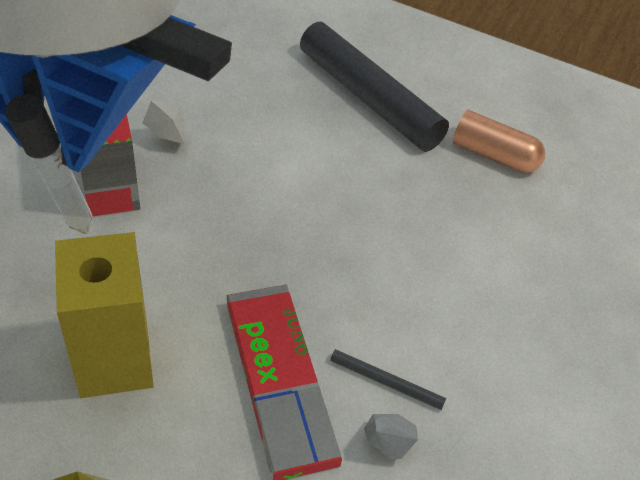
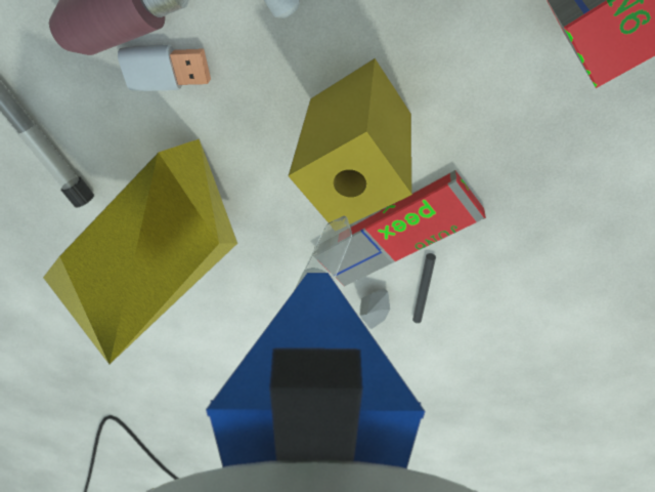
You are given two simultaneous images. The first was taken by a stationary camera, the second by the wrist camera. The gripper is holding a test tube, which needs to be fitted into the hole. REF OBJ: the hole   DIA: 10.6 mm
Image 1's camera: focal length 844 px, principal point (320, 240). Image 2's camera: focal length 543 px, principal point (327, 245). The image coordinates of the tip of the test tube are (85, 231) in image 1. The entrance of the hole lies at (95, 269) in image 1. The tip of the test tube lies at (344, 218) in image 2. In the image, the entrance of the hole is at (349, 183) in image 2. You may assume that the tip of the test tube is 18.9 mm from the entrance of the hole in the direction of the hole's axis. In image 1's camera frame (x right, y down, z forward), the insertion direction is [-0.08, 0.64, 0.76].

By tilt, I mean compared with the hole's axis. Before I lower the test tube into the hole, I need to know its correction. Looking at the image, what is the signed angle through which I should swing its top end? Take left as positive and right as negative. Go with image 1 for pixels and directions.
-9°
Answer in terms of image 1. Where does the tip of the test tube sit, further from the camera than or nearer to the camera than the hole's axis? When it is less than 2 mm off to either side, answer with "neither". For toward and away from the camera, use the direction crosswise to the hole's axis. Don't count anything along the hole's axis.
neither
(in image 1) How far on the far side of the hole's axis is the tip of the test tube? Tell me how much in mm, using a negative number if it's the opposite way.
0
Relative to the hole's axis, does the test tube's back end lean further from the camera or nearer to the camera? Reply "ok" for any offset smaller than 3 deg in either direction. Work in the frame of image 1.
nearer
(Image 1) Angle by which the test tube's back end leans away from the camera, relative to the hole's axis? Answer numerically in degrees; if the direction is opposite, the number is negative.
-5
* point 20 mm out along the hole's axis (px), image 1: (87, 229)
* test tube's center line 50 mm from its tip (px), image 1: (32, 125)
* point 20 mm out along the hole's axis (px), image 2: (344, 223)
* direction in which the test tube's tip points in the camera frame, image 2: [0.27, -0.59, 0.76]
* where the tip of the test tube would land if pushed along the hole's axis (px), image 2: (349, 181)
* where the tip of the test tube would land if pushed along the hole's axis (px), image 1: (93, 269)
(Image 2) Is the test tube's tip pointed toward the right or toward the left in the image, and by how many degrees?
Toward the right, 10°
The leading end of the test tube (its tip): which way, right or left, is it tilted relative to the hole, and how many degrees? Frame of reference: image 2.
Right, 10°
